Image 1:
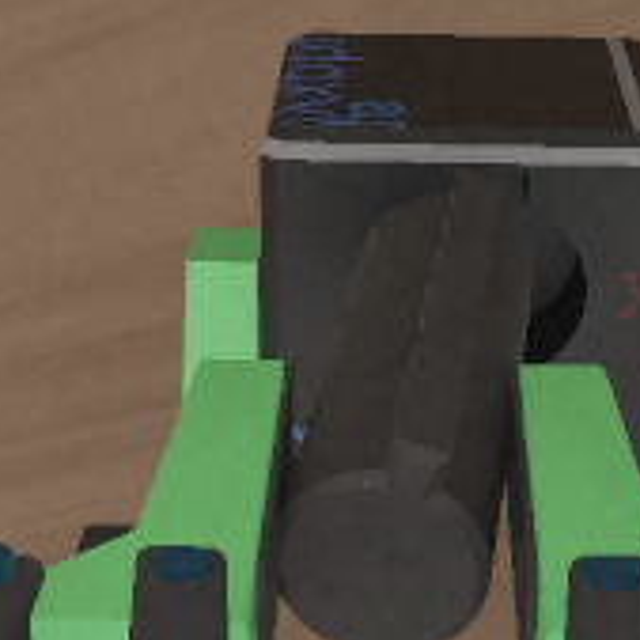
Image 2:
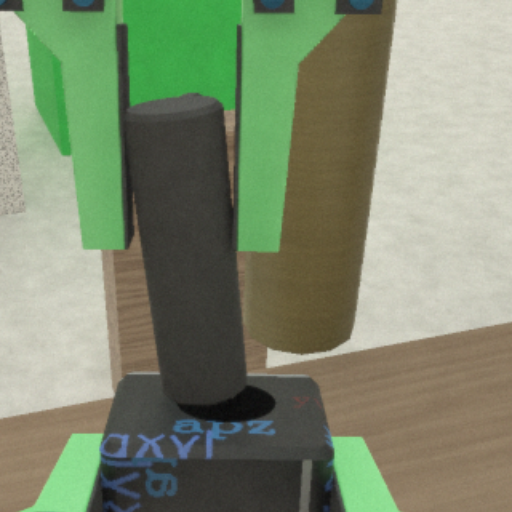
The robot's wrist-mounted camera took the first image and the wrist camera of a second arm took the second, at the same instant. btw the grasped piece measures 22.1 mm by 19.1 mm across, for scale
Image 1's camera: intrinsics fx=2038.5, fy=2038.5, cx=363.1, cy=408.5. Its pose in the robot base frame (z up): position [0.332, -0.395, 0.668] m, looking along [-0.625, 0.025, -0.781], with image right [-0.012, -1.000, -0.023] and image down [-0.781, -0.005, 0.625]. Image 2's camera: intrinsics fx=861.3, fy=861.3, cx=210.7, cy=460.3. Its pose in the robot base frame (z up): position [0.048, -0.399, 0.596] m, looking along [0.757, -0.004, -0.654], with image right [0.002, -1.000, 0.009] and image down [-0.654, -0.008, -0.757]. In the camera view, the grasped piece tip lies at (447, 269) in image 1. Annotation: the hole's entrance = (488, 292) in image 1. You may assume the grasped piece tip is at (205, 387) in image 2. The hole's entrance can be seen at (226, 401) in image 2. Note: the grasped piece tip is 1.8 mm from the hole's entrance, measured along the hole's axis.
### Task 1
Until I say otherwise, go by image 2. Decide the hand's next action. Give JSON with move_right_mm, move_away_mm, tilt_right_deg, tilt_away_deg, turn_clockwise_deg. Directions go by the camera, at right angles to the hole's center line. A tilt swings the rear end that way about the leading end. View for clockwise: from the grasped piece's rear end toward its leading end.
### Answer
{"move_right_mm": 4.7, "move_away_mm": -3.4, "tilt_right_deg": 6, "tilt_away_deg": 4, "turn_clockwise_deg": -16}

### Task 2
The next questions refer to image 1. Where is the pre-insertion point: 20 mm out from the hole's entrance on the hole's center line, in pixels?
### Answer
(494, 367)

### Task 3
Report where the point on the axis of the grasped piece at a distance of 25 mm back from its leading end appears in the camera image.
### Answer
(422, 378)

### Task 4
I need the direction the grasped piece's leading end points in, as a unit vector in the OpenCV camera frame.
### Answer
[0.13, -0.49, 0.86]

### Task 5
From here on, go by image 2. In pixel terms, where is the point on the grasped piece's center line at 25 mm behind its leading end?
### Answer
(192, 280)

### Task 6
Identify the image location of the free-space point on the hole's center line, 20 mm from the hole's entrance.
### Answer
(227, 313)

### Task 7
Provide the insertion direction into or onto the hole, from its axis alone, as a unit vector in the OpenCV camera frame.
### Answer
[-0.01, 0.88, 0.47]

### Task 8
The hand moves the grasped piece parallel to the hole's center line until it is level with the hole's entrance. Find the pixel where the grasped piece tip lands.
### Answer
(205, 395)

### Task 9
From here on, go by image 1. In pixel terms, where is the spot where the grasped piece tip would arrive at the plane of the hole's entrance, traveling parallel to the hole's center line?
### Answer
(447, 263)

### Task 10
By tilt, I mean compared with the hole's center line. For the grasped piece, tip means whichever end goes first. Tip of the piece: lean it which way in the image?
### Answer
Left

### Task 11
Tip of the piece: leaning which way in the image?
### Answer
Right
